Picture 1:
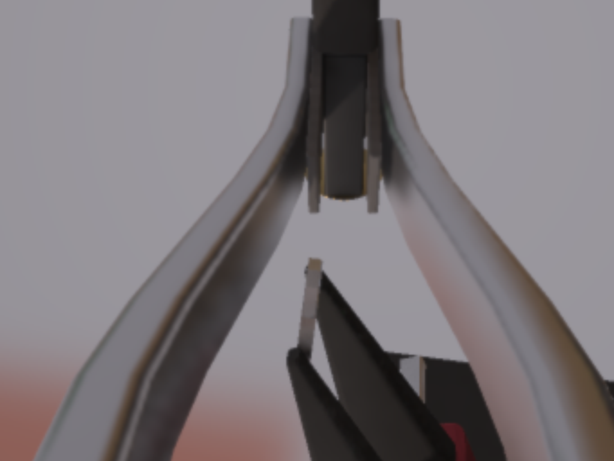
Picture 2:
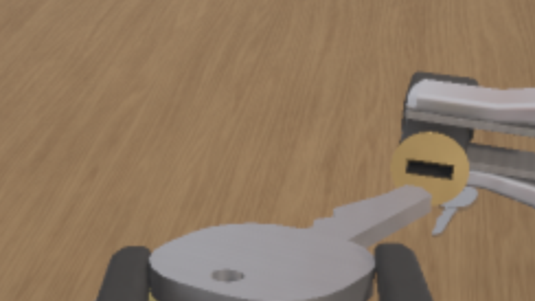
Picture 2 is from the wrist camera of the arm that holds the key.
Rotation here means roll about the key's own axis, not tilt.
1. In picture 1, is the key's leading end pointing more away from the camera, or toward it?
Toward
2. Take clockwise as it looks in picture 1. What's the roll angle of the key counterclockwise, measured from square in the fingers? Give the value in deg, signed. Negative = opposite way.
3
